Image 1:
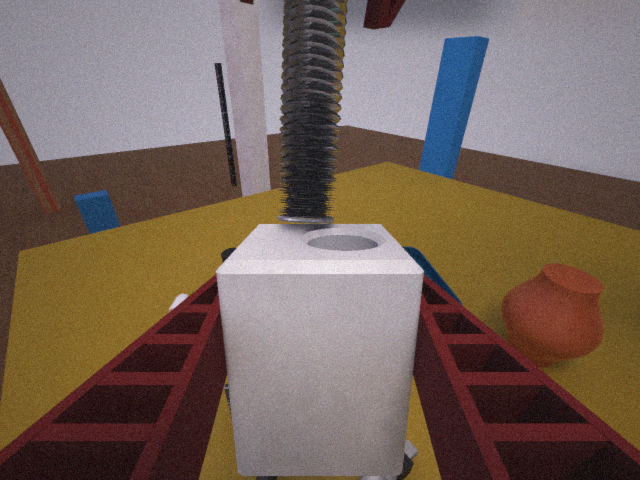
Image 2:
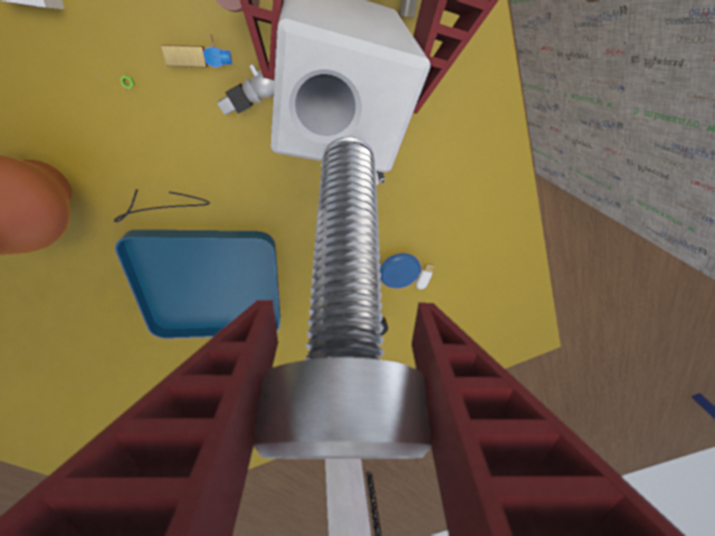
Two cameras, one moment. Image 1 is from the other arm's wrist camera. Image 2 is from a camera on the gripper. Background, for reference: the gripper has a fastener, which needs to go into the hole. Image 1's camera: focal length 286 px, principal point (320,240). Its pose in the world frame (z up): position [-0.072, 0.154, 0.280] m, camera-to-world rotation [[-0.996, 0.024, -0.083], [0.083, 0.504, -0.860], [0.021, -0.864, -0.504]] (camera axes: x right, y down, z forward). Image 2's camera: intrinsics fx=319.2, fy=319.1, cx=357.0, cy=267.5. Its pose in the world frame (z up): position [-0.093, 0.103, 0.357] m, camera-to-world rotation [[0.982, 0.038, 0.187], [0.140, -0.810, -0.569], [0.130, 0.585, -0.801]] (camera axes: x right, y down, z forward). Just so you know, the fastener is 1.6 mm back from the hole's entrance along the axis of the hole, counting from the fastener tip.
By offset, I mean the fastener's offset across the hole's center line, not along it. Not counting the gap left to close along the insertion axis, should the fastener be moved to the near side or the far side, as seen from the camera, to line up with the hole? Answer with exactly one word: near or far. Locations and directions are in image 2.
near
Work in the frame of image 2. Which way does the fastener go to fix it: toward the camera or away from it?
Toward the camera, 17.8 mm.
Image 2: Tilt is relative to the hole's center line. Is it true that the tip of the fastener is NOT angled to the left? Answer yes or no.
yes
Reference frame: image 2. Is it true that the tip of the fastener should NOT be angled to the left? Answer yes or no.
no
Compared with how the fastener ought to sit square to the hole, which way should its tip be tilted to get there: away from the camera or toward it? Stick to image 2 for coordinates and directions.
Away from the camera
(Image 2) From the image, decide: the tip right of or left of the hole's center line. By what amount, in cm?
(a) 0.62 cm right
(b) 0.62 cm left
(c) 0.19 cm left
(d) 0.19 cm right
a
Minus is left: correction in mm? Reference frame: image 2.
-6.2 mm
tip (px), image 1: (305,221)
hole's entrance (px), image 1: (342,237)
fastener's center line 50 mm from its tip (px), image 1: (313,63)
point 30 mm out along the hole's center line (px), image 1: (345,126)
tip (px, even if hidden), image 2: (348,158)
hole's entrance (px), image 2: (325,109)
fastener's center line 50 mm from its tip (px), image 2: (346,272)
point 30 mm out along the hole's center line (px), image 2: (329,158)
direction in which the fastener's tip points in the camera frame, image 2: [0.00, -0.85, 0.53]
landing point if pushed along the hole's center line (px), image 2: (348,156)
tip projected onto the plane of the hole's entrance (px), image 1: (305,225)
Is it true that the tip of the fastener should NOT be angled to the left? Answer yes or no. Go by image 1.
yes
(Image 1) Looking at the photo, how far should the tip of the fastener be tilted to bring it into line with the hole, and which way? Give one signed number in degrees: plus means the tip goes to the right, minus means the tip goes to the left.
3°
